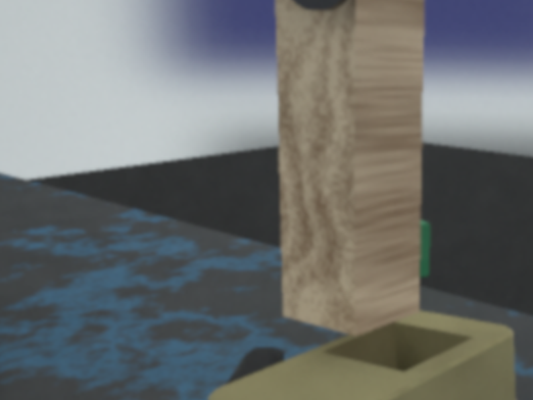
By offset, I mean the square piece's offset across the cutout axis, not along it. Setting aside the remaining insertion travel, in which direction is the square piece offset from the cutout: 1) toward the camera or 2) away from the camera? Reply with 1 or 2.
2
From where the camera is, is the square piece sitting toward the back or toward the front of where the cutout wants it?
back
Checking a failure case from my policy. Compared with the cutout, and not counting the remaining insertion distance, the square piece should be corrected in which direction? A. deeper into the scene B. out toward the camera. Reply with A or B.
B
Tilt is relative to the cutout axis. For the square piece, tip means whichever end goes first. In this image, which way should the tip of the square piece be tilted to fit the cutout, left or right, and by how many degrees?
Right, 5 degrees
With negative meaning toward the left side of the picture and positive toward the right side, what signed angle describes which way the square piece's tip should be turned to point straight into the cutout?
+5°
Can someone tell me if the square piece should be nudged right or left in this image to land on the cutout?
It should be nudged right.
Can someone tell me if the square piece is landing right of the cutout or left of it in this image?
It's landing left of it.
